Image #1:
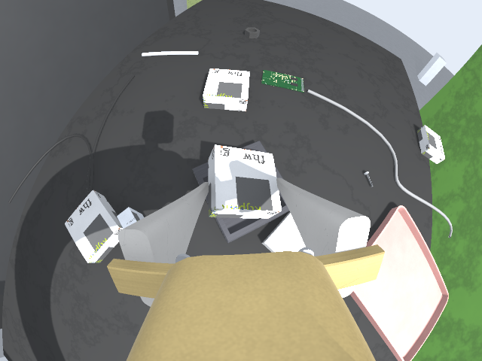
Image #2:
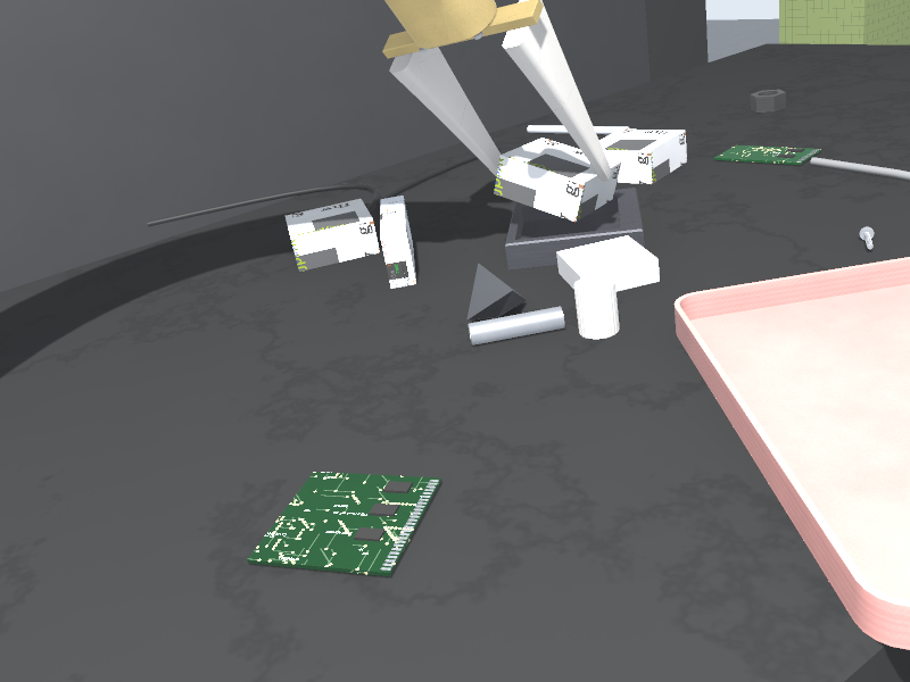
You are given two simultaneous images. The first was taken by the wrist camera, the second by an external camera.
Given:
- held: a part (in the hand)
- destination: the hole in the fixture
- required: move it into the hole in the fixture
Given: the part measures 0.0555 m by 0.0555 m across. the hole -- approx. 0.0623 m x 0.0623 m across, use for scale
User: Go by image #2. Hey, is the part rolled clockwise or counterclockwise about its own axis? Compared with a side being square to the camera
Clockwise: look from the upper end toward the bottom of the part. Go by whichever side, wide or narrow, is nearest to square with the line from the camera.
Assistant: Clockwise
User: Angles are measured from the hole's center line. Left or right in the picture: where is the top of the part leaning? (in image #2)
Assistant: Right
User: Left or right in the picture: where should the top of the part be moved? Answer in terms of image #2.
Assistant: Left
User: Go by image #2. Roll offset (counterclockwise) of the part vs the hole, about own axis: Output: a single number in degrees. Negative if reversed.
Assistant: -24
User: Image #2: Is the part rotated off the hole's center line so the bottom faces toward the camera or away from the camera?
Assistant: Away
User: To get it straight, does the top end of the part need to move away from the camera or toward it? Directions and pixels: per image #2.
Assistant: Away
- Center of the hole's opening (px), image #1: (244, 191)
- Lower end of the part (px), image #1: (237, 188)
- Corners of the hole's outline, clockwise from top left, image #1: (202, 178), (256, 154), (286, 205), (230, 234)
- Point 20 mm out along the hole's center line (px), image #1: (246, 185)
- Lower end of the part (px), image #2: (554, 196)
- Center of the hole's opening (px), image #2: (568, 217)
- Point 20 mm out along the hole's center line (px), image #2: (564, 185)
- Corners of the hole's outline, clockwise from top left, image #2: (521, 207), (617, 195), (620, 228), (514, 239)
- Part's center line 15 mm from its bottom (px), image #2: (558, 173)
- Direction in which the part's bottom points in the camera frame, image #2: [-0.14, 0.86, 0.50]
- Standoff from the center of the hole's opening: 13.4 mm
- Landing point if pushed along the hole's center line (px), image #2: (556, 217)
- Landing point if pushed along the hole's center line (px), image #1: (237, 193)
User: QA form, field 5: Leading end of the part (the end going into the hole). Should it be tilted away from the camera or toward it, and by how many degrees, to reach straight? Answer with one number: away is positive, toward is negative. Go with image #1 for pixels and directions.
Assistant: 10°
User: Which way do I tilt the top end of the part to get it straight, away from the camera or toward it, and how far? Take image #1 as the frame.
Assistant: Toward the camera, 10 degrees
